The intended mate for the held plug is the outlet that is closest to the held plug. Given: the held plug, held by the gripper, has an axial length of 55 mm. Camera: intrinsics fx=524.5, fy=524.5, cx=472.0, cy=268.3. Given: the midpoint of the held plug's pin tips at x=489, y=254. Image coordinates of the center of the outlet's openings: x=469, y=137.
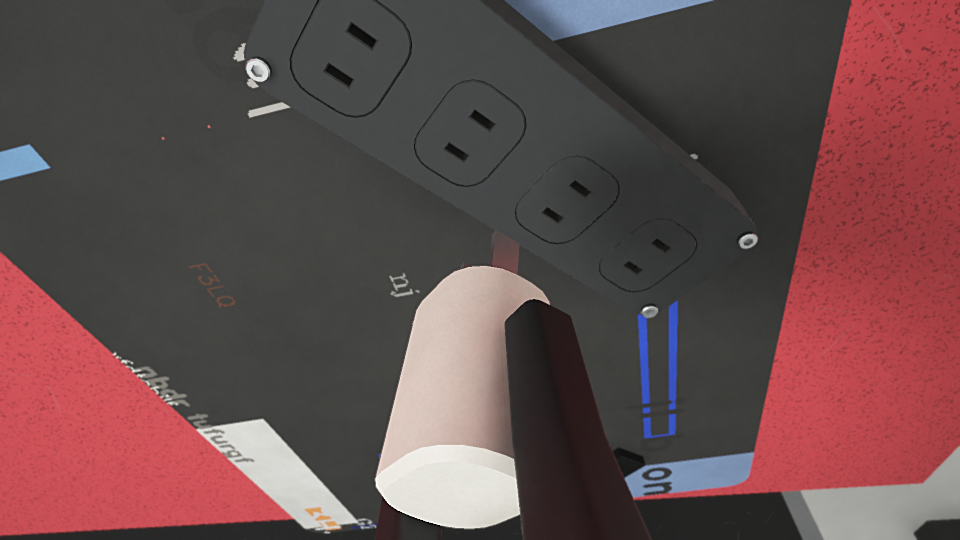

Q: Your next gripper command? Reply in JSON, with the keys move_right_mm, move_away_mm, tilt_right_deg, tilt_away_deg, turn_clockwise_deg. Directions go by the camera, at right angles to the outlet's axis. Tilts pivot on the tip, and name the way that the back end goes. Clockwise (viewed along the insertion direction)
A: {"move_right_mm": -4.2, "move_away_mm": -3.1, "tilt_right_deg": 7, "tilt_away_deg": -3, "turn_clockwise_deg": 3}
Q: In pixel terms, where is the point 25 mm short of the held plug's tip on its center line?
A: x=478, y=342
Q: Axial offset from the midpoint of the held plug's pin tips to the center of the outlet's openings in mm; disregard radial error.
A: 49.8 mm
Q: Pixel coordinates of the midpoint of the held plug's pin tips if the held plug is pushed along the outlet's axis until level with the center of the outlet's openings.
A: x=483, y=146
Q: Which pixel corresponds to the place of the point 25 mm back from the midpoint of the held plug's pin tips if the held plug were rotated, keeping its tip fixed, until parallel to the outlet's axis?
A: x=493, y=338
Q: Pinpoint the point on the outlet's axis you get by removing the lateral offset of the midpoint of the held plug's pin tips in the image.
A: x=470, y=244
